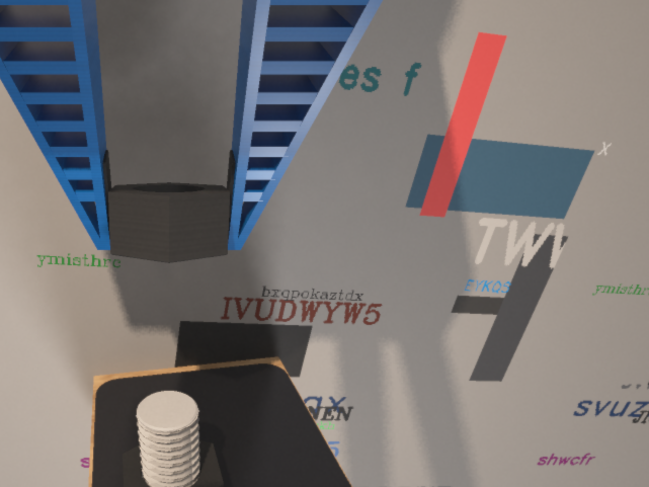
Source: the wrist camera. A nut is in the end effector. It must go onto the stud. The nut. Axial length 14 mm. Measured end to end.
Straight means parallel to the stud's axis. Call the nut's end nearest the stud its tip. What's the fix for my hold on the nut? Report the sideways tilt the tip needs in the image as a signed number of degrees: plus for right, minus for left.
3°
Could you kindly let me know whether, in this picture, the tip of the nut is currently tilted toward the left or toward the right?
The tip is tilted toward the left.
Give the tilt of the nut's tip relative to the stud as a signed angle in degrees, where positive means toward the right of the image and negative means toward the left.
-3°
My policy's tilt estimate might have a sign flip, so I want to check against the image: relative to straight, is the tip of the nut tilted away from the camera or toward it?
The tip is tilted toward the camera.
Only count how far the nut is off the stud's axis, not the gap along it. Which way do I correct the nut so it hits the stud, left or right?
left
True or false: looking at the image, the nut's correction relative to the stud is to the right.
False
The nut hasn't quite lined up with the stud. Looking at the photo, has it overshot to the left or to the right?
It has overshot to the right.
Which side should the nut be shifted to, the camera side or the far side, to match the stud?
The camera side, 9.6 mm.
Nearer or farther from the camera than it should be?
farther
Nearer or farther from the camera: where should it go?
nearer
